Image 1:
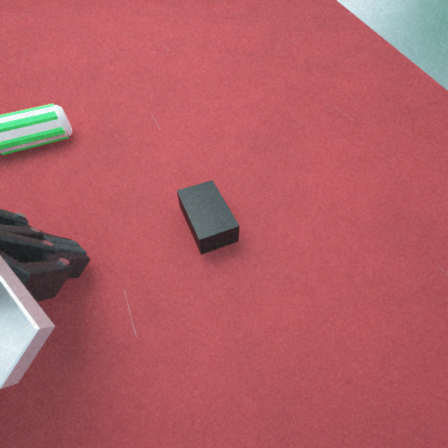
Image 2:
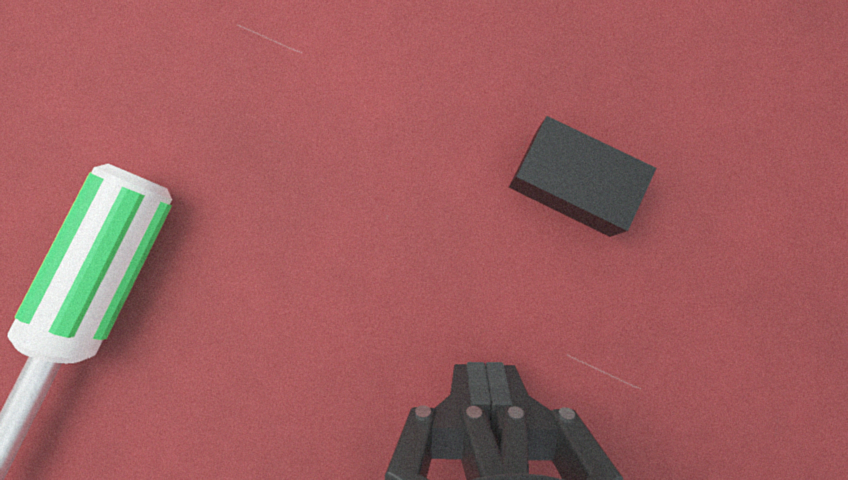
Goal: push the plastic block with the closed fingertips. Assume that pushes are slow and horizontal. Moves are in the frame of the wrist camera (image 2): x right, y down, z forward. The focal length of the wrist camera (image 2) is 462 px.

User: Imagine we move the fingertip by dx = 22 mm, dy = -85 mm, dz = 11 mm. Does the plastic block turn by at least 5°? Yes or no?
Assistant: Yes

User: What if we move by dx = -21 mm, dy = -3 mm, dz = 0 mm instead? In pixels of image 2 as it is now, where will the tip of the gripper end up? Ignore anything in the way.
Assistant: (422, 370)
